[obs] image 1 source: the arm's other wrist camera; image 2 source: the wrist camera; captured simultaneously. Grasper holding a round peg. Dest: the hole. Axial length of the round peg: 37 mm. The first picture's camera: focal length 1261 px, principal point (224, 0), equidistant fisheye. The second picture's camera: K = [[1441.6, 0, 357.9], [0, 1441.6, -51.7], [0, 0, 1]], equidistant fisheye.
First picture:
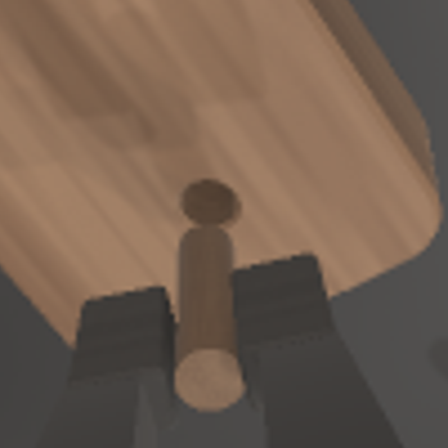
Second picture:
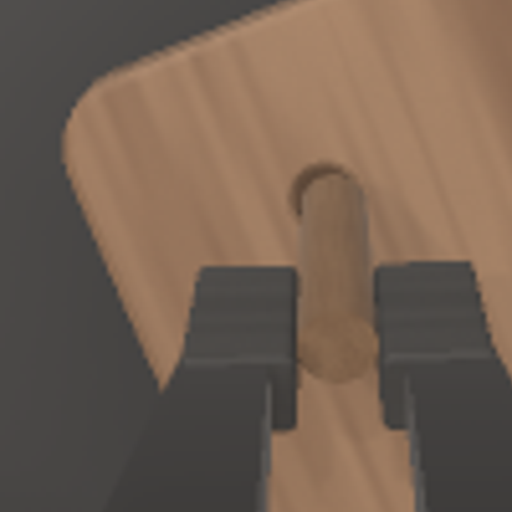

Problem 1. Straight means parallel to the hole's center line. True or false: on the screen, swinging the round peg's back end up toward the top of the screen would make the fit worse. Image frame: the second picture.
False
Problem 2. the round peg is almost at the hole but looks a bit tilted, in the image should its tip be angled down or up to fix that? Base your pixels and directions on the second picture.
its tip should be angled down.
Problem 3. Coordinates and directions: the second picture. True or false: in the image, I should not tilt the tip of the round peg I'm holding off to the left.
False
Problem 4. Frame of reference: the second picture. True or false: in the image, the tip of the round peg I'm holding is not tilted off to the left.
True
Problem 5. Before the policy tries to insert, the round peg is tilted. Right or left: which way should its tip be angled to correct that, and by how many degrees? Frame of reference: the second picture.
Left, 6.8 degrees
